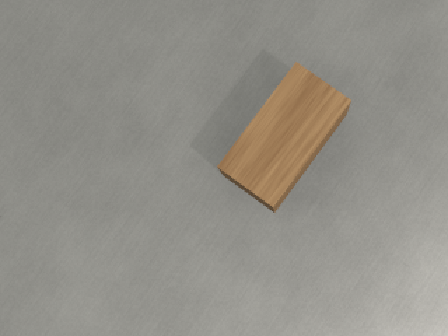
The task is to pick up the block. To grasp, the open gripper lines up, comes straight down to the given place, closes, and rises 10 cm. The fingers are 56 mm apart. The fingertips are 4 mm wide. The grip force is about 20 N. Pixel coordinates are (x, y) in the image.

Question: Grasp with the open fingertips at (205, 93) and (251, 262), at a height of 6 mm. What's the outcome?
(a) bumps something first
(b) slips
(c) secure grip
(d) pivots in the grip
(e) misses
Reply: b
